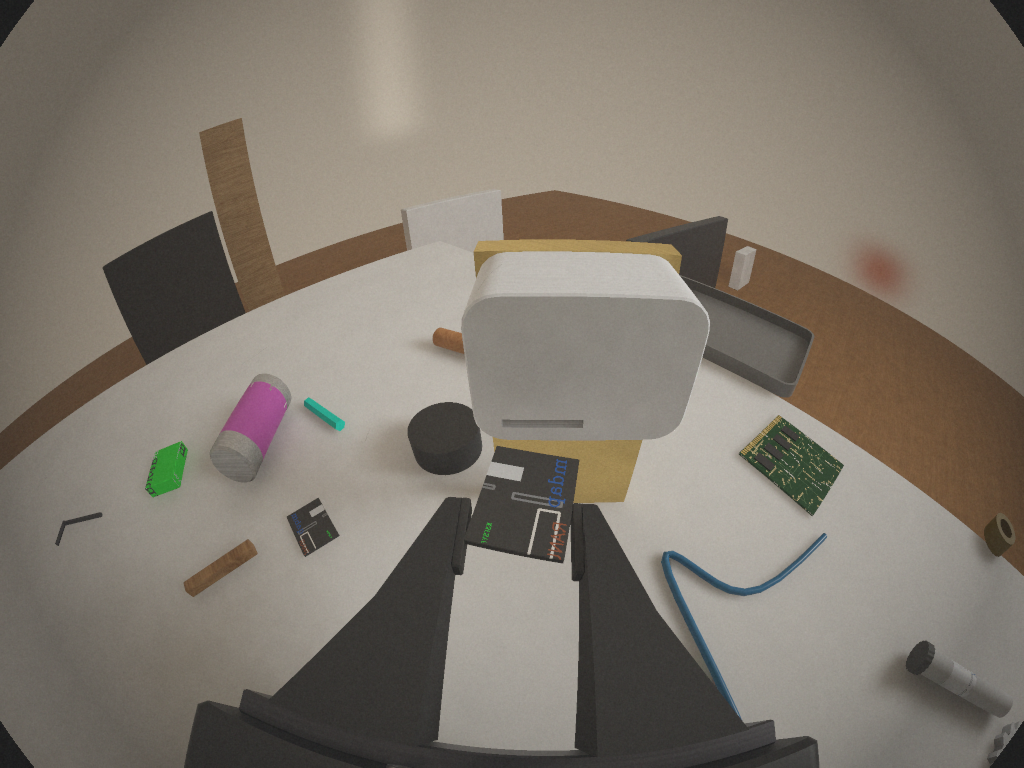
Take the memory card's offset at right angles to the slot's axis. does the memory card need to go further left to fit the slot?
no
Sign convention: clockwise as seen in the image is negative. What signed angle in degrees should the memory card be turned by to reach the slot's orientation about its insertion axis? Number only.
3
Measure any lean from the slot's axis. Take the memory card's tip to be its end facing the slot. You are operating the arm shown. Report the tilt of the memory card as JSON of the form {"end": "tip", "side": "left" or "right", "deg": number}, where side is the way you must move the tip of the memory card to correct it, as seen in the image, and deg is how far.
{"end": "tip", "side": "left", "deg": 9}
